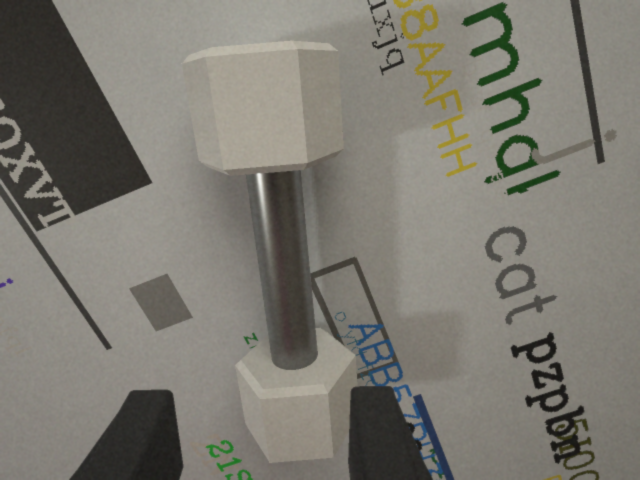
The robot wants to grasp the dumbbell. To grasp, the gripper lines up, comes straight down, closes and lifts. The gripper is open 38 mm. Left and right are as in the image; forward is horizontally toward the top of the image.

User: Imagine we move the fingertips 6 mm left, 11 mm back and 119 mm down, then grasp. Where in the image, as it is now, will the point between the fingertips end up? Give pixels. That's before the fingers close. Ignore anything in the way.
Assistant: [276, 263]

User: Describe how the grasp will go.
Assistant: It's held firmly, and lifts cleanly.

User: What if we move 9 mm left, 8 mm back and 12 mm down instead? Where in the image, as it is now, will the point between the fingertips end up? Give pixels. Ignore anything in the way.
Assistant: [235, 418]

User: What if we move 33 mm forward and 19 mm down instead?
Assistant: [265, 259]
